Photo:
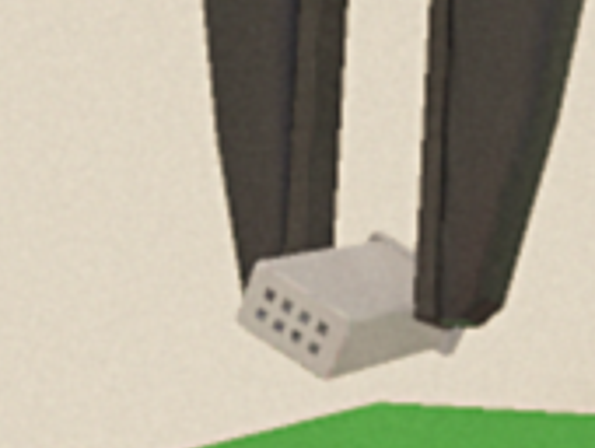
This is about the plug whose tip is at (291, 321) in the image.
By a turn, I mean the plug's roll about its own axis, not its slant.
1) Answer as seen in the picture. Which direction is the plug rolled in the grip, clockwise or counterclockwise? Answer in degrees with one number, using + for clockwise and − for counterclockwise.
32.0

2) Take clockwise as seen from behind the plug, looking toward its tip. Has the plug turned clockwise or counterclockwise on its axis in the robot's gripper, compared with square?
counterclockwise

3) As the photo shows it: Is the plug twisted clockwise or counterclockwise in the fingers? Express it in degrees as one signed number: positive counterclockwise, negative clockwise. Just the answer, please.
-32.0
